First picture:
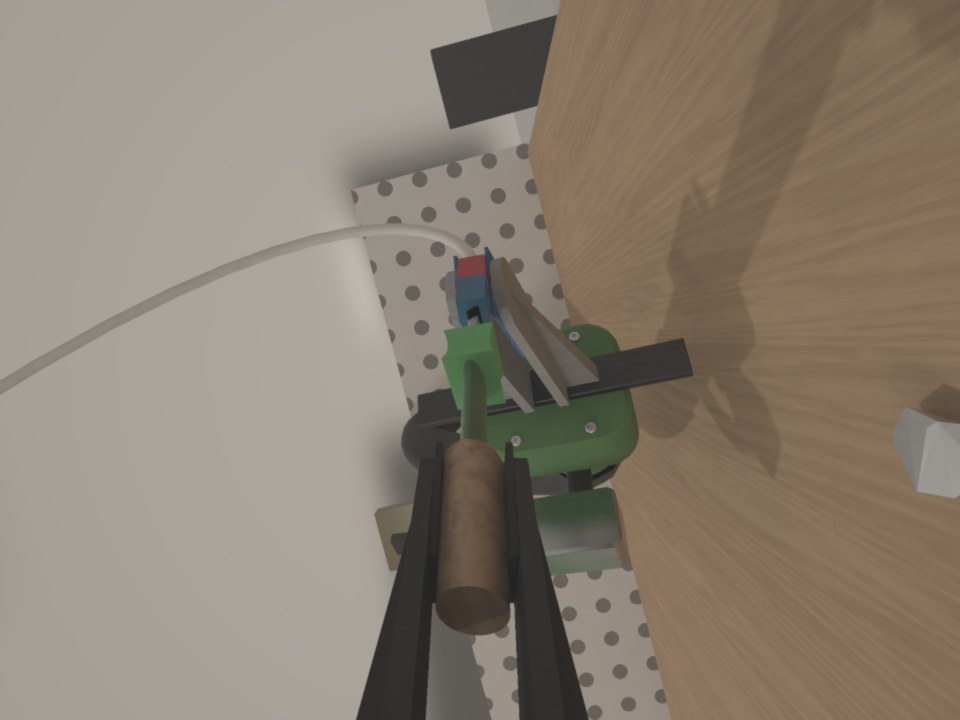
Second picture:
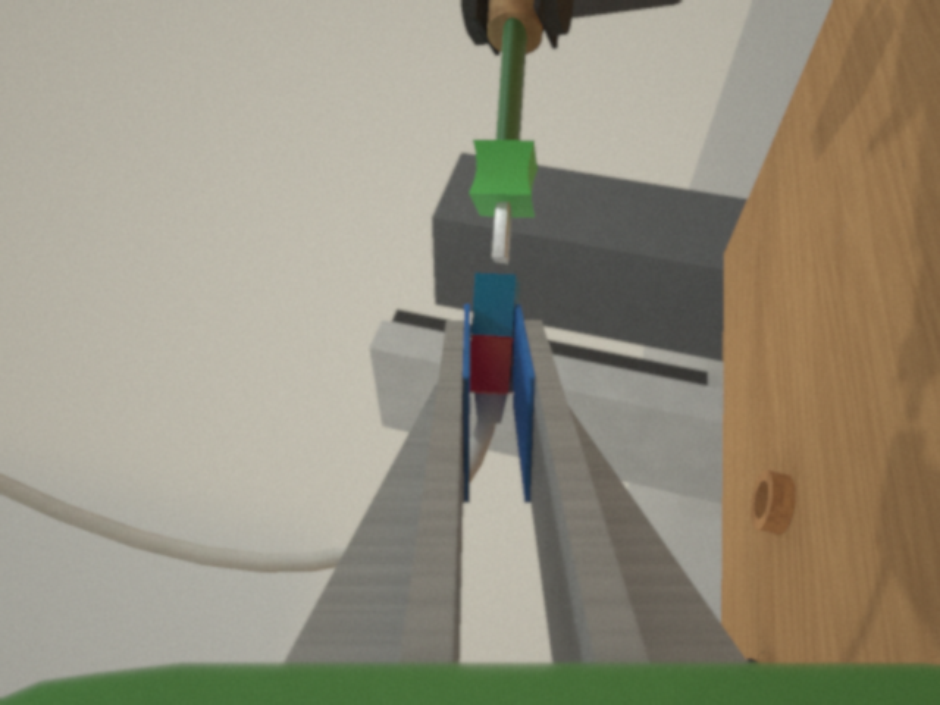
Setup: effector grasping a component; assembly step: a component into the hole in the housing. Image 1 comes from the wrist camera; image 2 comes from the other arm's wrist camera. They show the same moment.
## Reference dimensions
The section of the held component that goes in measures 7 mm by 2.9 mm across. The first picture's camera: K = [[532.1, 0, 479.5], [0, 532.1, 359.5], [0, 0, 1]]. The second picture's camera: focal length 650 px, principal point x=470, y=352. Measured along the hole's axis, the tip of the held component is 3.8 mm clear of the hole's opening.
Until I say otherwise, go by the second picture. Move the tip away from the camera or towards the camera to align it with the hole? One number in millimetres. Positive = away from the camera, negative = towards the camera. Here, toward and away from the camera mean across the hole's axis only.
0.0
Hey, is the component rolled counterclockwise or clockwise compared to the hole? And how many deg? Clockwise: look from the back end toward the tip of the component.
0°
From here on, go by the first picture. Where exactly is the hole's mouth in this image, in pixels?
x=474, y=318
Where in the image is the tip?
x=475, y=326
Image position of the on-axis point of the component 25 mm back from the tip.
x=474, y=389
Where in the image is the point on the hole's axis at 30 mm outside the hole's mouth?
x=474, y=393
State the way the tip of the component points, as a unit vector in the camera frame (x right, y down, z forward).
[0.00, -0.64, 0.77]
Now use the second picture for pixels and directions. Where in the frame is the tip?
x=500, y=260
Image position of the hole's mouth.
x=498, y=278
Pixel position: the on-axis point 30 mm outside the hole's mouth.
x=507, y=136
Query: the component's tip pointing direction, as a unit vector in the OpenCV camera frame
[-0.07, 1.00, -0.04]
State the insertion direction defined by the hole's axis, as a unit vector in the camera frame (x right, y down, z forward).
[-0.07, 1.00, -0.04]
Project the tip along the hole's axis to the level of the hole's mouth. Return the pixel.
x=498, y=278
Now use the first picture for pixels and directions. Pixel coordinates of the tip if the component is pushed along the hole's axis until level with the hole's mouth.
x=475, y=318
